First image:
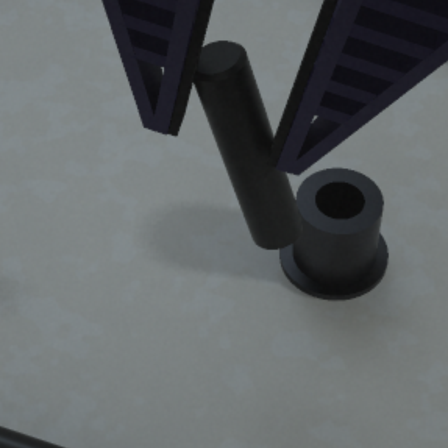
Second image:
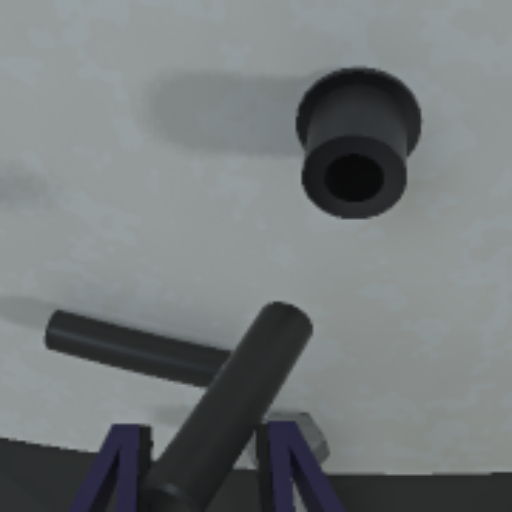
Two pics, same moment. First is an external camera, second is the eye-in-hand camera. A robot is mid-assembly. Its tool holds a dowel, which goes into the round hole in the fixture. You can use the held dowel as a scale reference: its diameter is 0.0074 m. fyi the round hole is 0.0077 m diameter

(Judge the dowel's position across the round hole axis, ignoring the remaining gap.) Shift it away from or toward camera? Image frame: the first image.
Away
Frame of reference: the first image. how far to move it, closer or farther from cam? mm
farther, 15.7 mm
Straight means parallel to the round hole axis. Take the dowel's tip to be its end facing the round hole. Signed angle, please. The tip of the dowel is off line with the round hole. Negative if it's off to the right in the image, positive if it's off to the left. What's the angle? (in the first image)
-16°
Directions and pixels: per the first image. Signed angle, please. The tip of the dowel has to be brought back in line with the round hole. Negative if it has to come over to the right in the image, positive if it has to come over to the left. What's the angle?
16°
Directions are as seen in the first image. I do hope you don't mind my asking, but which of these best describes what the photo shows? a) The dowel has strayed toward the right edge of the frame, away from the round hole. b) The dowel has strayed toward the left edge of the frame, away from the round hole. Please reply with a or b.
b
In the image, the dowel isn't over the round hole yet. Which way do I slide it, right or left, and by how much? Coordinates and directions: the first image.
Right, 8.6 mm
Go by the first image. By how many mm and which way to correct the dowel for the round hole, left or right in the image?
8.6 mm right
